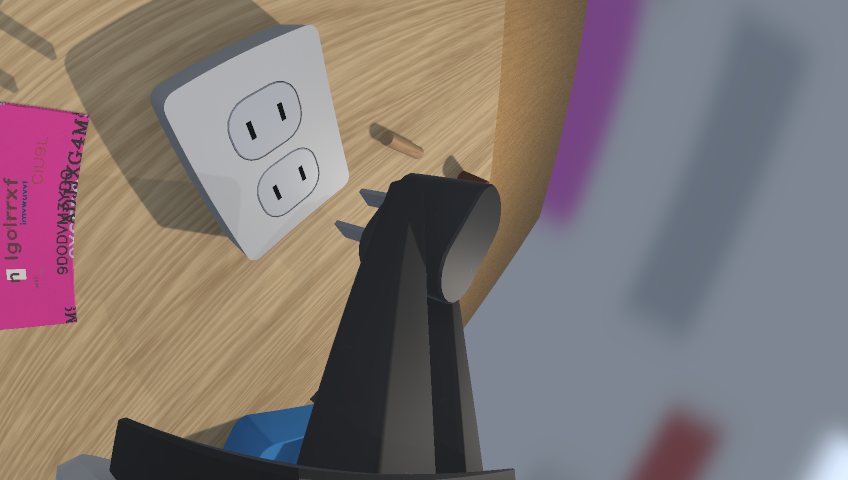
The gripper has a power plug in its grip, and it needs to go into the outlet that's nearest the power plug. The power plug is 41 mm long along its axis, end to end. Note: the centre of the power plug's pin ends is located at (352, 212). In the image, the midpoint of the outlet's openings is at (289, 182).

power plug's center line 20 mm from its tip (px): (403, 224)
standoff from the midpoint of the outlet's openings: 37.3 mm
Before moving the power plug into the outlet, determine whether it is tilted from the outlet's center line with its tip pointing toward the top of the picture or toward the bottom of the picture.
down
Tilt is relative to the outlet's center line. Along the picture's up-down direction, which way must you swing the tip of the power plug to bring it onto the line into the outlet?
Upward
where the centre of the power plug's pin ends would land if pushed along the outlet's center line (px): (283, 172)
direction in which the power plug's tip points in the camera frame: [-0.80, -0.22, 0.55]
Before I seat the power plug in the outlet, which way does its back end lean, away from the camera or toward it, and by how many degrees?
Toward the camera, by 11 degrees.
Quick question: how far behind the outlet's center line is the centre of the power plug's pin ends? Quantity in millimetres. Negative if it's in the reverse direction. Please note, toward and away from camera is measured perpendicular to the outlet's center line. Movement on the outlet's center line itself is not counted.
-5.5
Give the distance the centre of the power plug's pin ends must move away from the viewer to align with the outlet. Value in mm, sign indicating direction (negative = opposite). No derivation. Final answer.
5.5
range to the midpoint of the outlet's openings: 13.2 cm
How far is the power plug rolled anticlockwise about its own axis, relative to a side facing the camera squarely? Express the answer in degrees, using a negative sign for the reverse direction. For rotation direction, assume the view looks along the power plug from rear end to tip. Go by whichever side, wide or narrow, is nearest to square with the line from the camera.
-31
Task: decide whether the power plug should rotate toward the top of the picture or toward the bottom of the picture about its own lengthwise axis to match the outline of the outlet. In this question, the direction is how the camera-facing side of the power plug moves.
up
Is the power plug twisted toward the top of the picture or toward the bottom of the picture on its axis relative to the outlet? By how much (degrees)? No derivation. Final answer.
10° down
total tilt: 15°
